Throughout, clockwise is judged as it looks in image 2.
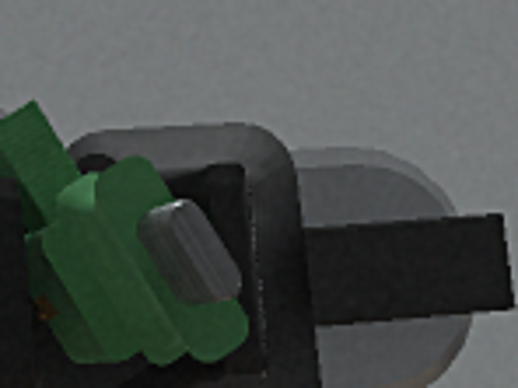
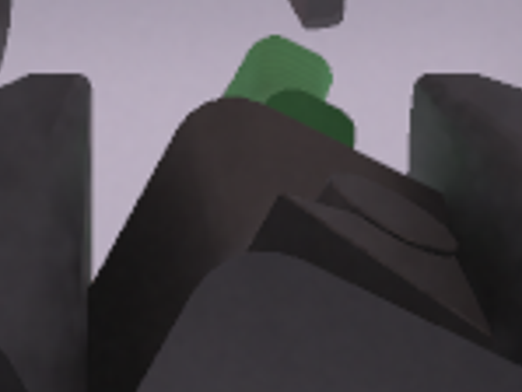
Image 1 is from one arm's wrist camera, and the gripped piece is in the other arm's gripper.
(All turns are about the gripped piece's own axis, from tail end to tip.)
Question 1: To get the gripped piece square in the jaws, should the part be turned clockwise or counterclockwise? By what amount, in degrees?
27 degrees counterclockwise
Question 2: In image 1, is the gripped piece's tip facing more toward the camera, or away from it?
toward
